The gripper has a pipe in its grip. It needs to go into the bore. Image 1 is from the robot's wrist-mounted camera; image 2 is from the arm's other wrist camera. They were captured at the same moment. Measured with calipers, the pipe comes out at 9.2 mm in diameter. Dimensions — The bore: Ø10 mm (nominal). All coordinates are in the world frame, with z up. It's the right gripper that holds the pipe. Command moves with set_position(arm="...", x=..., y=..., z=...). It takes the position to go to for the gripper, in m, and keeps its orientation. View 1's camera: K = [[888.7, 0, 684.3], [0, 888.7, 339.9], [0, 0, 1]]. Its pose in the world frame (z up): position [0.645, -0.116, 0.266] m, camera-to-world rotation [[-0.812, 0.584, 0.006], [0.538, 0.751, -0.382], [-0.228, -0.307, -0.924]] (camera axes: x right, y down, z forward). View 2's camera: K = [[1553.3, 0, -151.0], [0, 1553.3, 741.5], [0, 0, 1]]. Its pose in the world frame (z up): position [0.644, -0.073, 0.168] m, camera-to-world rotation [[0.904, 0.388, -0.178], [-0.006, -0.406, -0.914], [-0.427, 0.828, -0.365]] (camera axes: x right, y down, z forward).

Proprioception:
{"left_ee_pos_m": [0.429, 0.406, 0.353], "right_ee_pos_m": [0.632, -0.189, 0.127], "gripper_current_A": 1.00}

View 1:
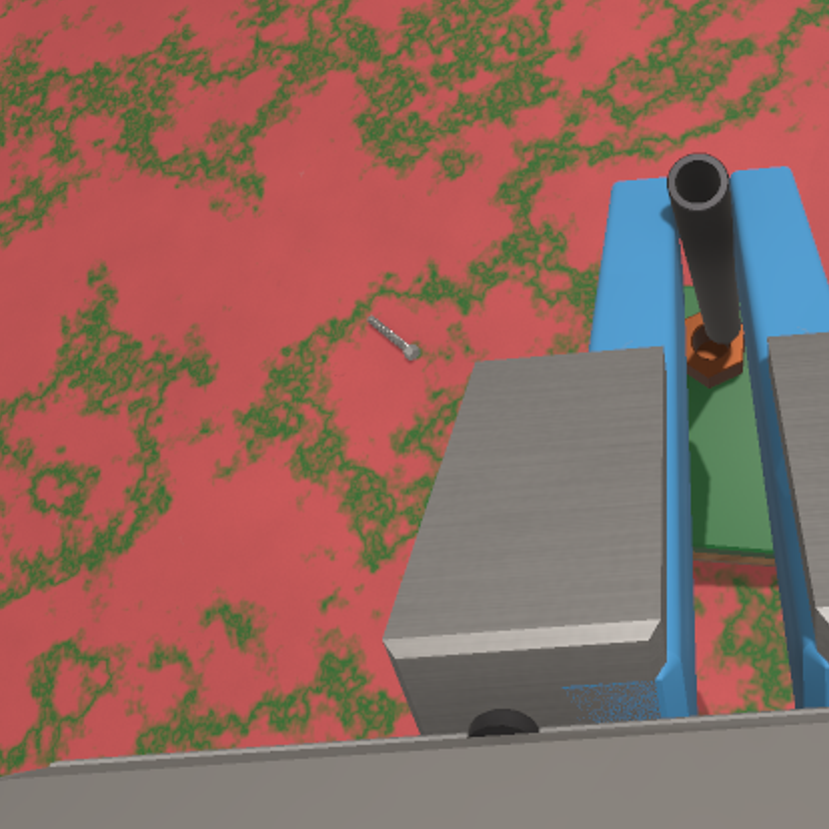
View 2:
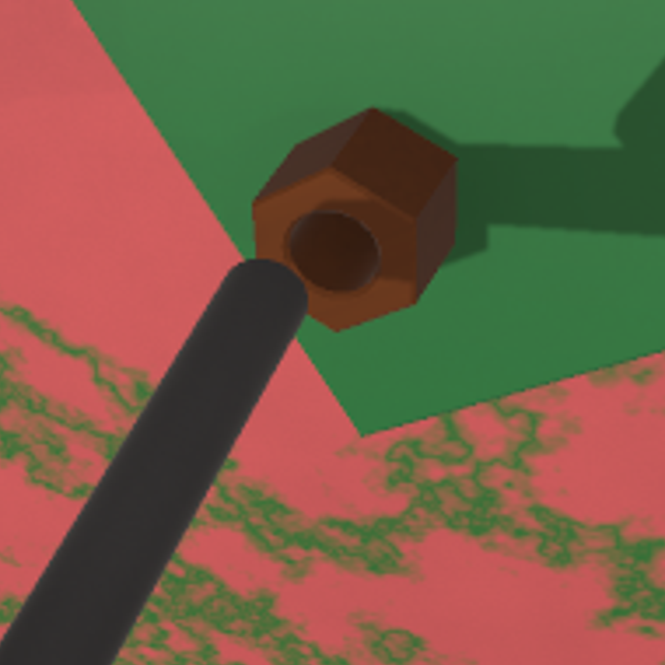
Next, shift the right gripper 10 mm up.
set_position(arm="right", x=0.632, y=-0.189, z=0.137)

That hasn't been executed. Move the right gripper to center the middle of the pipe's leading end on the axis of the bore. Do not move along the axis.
set_position(arm="right", x=0.635, y=-0.191, z=0.128)
